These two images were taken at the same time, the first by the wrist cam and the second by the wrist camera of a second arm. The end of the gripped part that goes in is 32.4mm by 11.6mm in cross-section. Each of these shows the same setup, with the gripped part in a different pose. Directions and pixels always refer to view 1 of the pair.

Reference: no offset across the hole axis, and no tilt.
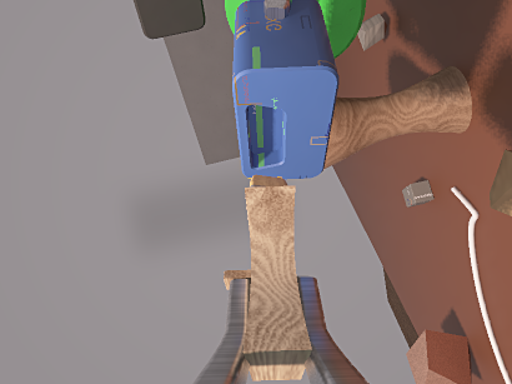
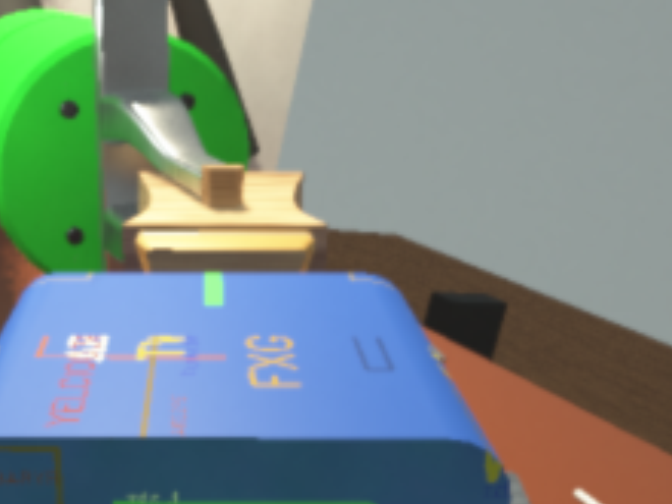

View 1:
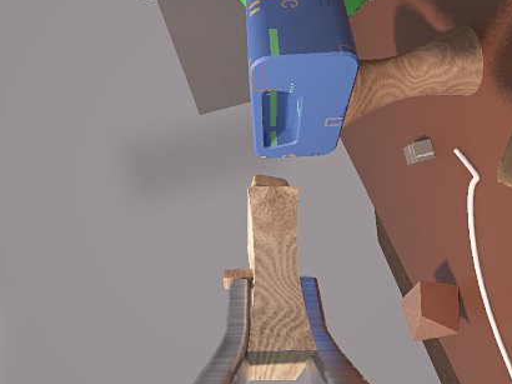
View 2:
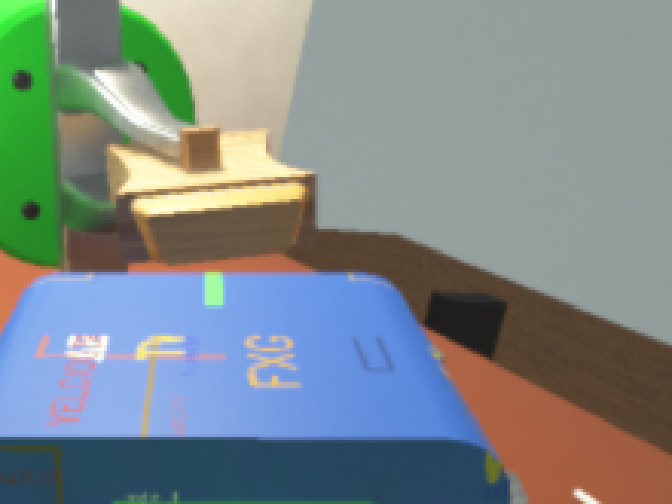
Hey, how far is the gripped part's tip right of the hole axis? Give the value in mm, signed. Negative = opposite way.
-6.6

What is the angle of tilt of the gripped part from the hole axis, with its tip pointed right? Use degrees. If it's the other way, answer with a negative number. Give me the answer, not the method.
1
